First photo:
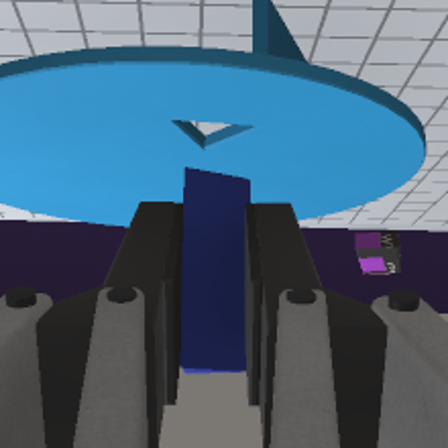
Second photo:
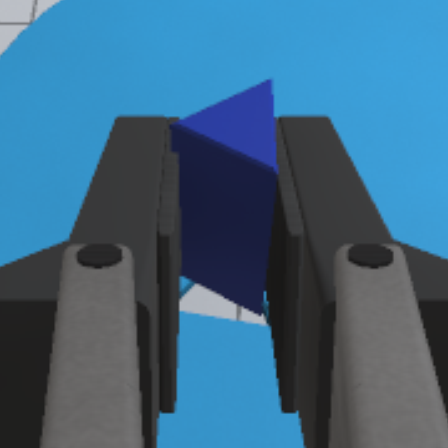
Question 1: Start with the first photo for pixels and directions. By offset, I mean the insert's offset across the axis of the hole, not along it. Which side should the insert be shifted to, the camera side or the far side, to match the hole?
The far side, 3.5 mm.

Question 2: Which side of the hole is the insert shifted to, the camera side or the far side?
The camera side, 3.5 mm.

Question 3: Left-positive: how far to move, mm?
-1.1 mm

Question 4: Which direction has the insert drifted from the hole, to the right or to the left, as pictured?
It has drifted to the left.
